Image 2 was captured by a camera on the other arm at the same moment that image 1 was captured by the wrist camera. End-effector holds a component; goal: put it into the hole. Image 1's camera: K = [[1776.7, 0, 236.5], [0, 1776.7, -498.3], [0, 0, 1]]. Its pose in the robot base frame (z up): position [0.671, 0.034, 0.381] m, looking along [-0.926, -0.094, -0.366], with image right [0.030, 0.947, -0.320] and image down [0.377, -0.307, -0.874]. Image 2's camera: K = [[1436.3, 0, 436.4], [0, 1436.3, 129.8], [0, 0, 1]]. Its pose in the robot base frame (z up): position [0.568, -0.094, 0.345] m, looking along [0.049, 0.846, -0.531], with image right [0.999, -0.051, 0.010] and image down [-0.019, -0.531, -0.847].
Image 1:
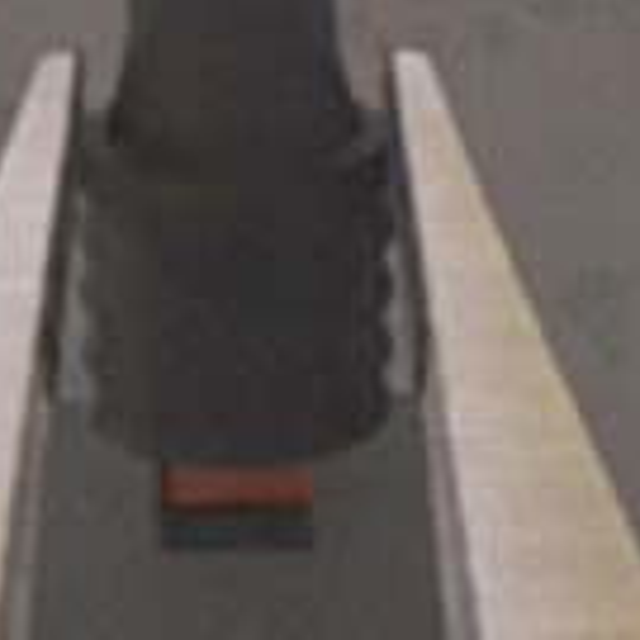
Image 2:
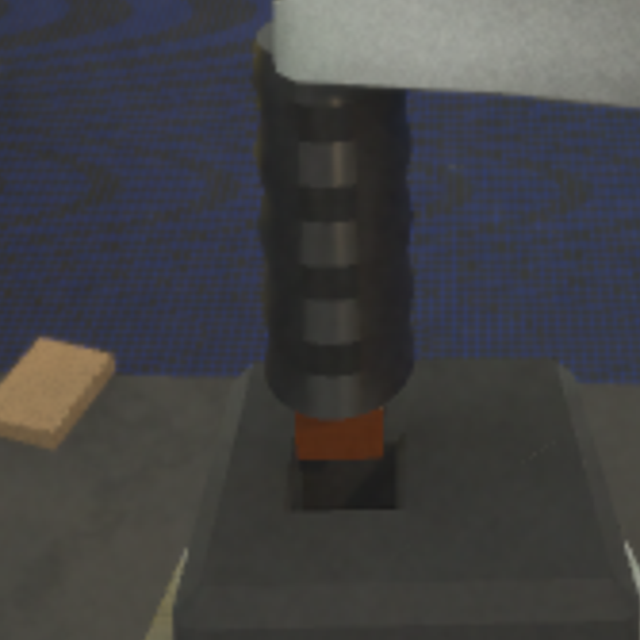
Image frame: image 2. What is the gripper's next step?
It's lined up and straight, so slide it straight in.
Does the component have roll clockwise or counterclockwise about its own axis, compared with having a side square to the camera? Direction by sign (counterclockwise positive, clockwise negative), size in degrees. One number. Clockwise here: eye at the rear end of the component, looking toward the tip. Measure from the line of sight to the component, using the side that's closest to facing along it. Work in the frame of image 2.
-3
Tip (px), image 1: (240, 464)
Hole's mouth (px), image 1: (237, 498)
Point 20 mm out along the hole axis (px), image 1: (234, 316)
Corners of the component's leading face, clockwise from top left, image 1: (176, 430), (302, 428), (306, 499), (174, 501)
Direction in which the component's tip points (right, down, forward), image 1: [0.01, 0.93, 0.37]
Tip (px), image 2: (342, 430)
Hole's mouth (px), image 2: (346, 470)
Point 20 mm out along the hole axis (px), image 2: (341, 248)
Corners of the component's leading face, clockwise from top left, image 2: (306, 404), (382, 402), (381, 458), (299, 460)
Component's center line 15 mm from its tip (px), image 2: (337, 264)
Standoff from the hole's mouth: 3.6 mm
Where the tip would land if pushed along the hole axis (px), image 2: (343, 468)
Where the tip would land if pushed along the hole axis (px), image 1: (240, 495)
